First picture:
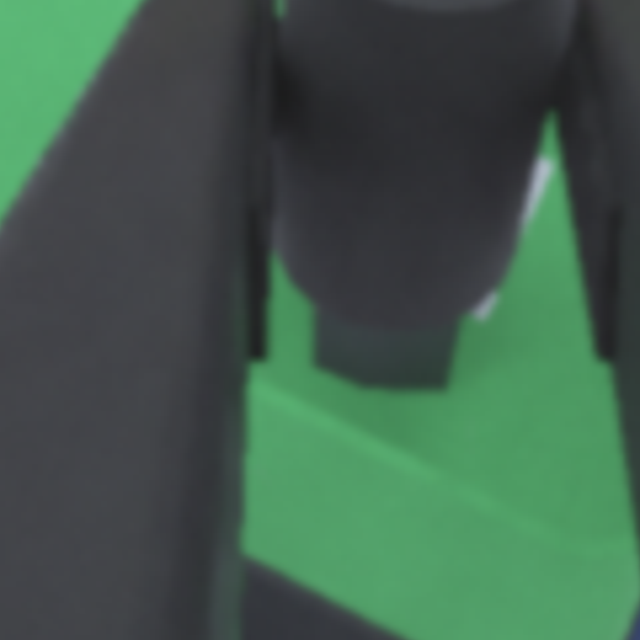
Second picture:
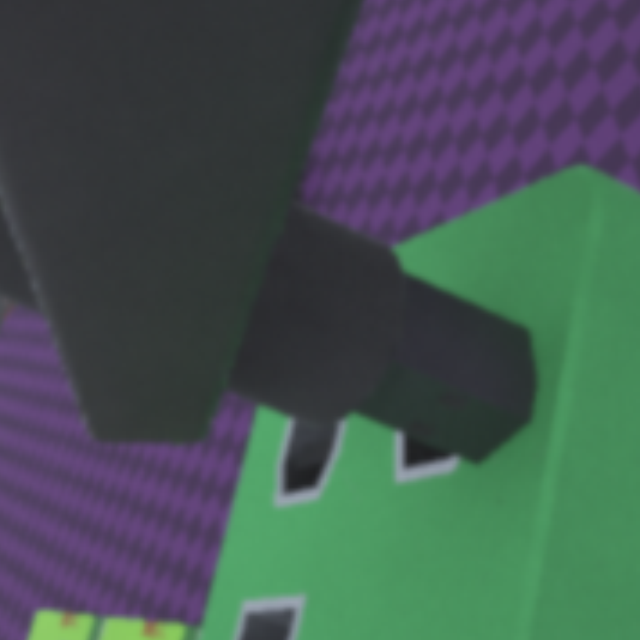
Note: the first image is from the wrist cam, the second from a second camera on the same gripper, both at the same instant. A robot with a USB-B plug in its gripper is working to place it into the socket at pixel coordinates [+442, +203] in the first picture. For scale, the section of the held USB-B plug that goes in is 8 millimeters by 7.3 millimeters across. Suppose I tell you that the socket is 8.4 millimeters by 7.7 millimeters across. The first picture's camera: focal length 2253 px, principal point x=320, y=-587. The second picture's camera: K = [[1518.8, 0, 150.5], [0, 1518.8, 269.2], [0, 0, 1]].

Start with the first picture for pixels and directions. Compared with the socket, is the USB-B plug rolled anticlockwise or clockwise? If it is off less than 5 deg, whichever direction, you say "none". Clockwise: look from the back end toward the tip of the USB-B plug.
Anticlockwise

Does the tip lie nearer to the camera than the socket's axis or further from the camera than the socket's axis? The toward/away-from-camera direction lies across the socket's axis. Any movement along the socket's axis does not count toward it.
Nearer
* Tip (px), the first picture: x=377, y=319
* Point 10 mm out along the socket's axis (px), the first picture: x=458, y=116
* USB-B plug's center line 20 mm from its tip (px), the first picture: x=404, y=140
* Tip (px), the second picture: x=501, y=403
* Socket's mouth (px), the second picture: x=437, y=415
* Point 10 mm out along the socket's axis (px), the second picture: x=322, y=365
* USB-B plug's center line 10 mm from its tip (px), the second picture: x=379, y=349
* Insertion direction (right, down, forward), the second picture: [0.87, 0.38, 0.31]
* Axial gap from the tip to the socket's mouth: 0.2 mm
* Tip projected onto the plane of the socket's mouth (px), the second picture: x=503, y=404
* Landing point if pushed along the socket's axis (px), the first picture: x=377, y=320
